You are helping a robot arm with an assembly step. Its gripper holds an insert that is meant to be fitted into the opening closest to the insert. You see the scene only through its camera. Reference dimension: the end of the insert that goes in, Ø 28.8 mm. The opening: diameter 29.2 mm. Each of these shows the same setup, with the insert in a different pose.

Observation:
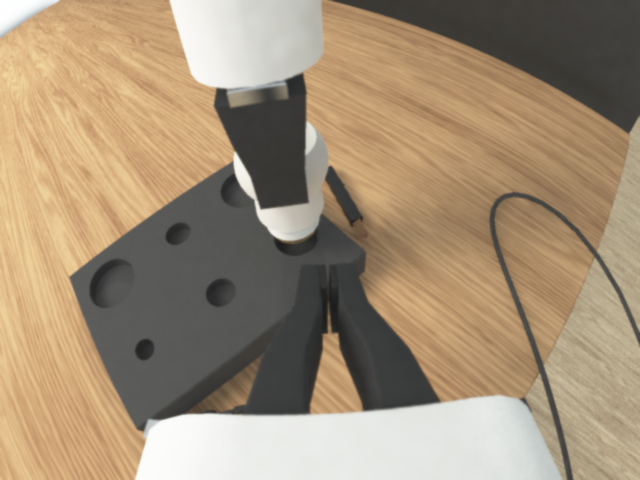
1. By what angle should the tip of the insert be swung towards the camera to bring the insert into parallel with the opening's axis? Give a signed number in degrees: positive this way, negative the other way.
0

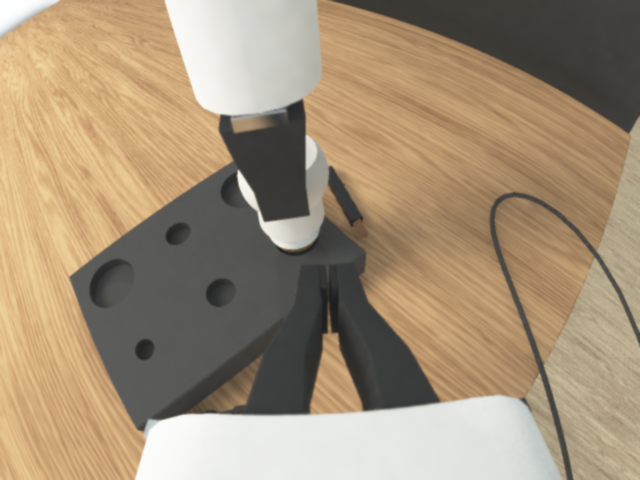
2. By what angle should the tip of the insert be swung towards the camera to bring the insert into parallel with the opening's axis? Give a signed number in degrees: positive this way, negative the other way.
0
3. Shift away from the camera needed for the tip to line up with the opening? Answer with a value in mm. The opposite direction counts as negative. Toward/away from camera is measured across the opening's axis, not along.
0

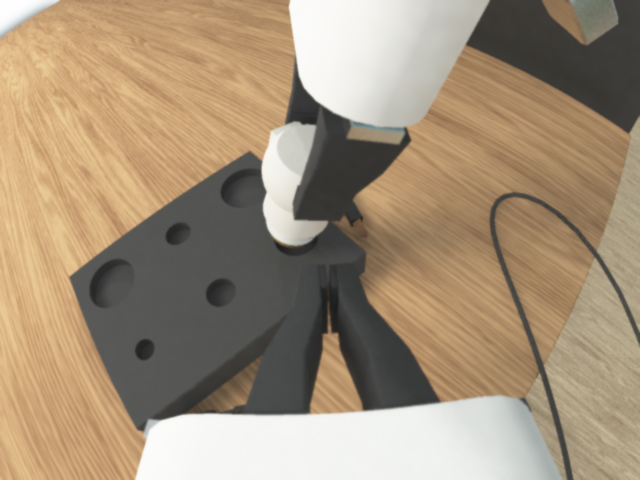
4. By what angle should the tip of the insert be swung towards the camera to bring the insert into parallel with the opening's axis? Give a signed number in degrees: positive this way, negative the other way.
+6

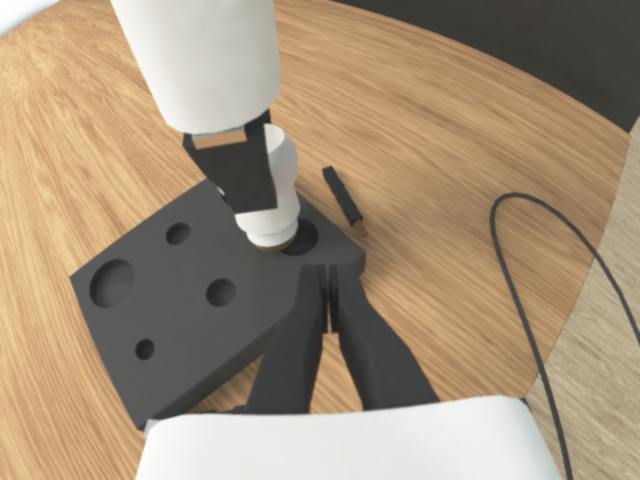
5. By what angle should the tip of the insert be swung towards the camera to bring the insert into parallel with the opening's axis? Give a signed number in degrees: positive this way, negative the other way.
-10

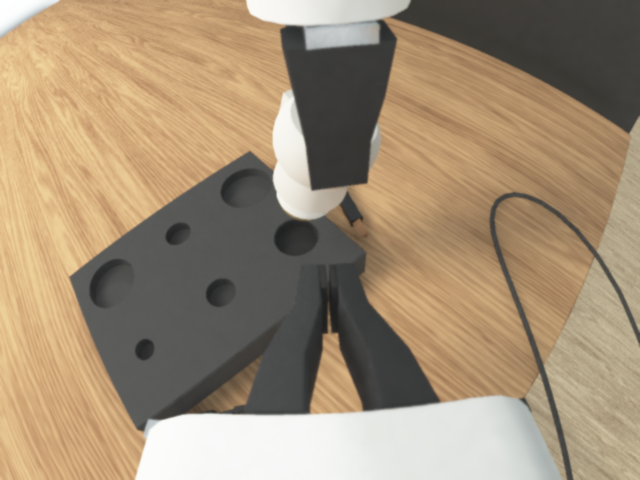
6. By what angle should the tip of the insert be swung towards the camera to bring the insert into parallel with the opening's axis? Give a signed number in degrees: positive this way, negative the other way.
+13

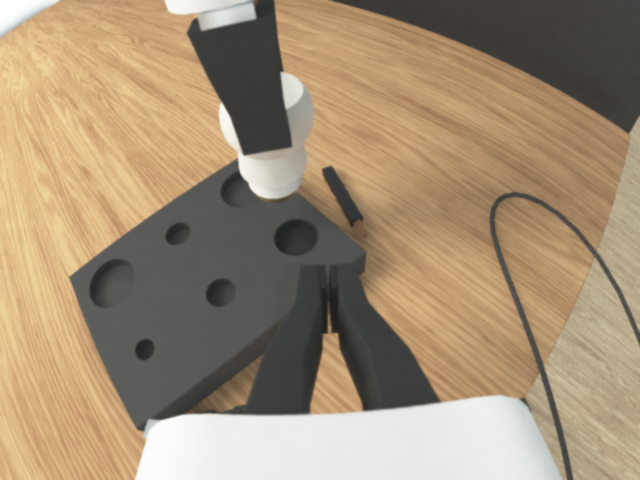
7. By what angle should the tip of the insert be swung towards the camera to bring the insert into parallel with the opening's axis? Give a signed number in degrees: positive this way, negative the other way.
+3
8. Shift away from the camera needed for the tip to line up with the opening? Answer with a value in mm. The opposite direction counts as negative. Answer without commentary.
-20
